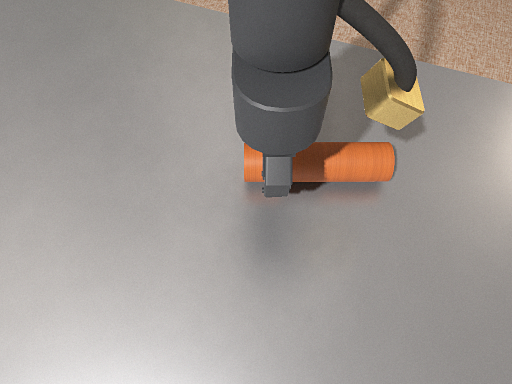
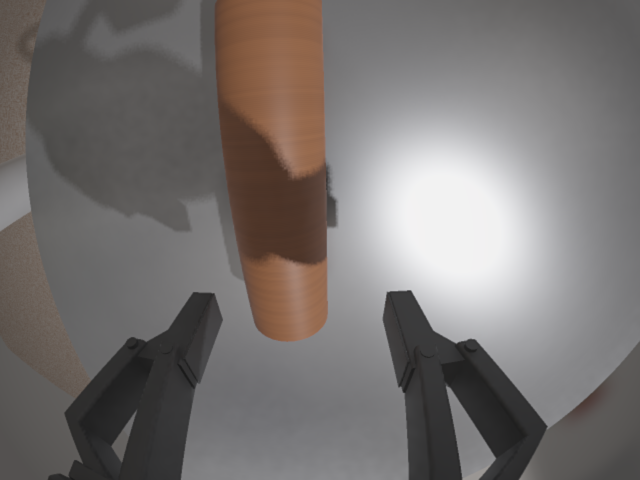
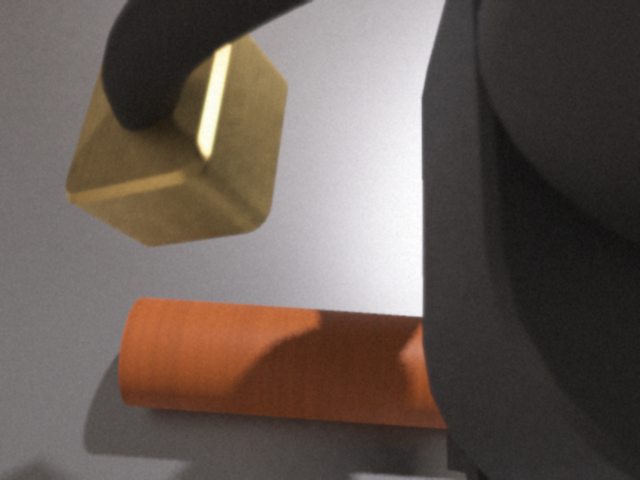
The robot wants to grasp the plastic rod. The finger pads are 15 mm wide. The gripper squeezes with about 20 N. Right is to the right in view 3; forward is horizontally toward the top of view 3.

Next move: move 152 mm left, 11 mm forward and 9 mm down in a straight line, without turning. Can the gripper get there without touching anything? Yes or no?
Yes
